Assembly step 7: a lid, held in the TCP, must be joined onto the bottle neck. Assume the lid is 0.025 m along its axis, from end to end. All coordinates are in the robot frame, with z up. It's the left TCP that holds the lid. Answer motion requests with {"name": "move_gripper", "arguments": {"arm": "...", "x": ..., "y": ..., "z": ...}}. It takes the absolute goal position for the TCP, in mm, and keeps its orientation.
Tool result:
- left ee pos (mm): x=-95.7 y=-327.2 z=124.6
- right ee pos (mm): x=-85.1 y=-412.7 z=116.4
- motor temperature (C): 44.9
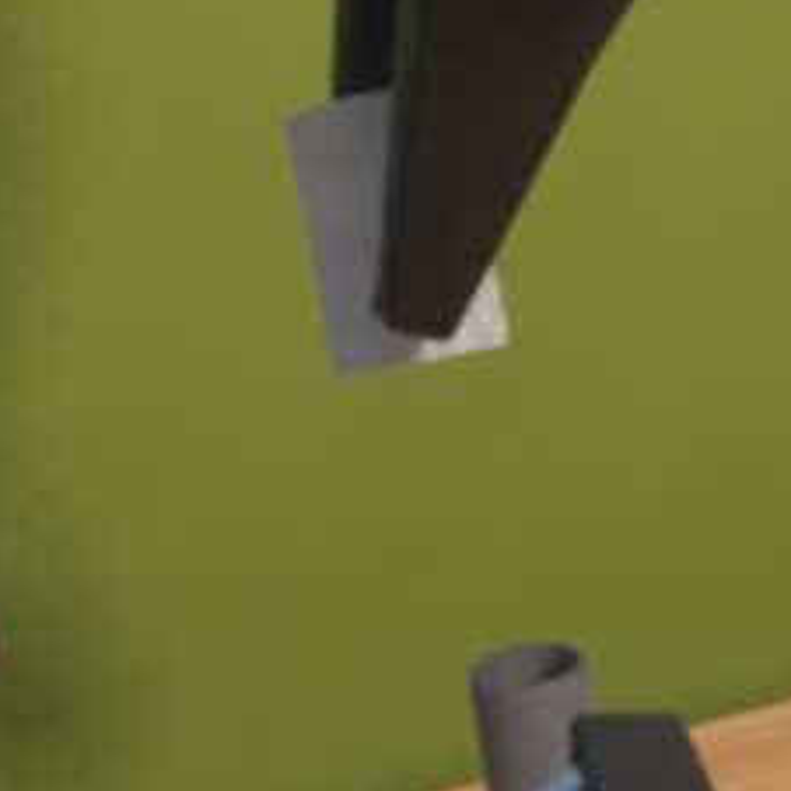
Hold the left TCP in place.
{"name": "move_gripper", "arguments": {"arm": "left", "x": -95.7, "y": -327.2, "z": 124.6}}
